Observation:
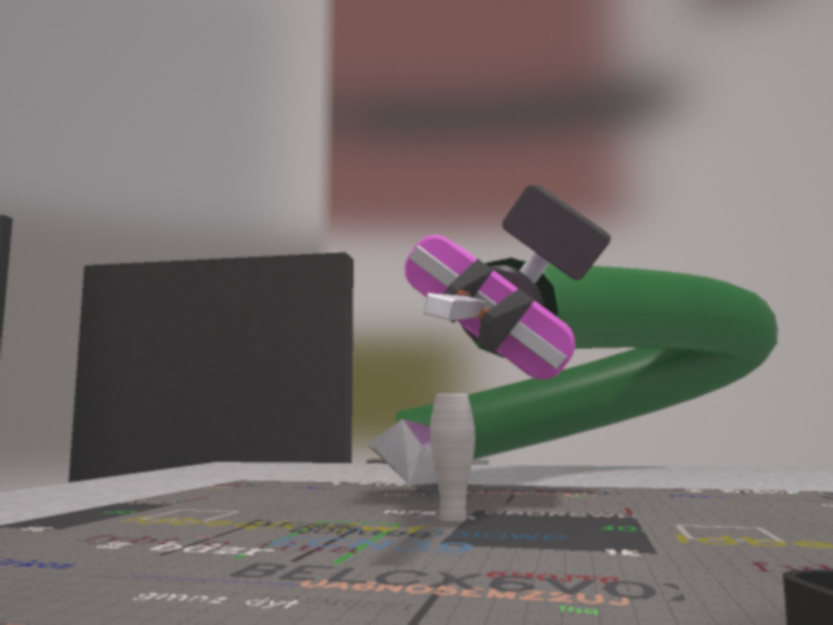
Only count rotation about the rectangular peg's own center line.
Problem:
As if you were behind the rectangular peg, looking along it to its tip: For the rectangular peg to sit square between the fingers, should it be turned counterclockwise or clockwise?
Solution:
Counterclockwise
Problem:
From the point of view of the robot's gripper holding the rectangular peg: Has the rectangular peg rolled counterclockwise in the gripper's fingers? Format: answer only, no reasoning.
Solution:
No
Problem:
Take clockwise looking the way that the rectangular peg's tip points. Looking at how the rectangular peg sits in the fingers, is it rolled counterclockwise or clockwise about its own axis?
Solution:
Clockwise
